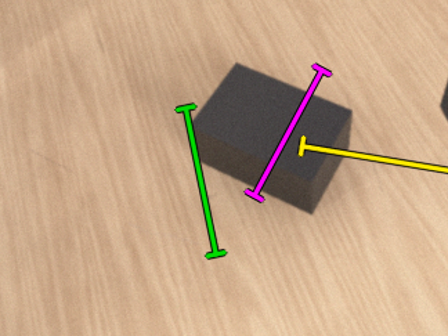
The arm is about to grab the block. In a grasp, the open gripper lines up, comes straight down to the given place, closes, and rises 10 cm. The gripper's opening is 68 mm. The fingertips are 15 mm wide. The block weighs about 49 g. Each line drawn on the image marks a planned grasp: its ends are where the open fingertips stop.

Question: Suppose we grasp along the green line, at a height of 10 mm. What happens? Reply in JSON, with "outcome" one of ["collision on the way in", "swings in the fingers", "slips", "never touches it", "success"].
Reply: {"outcome": "slips"}
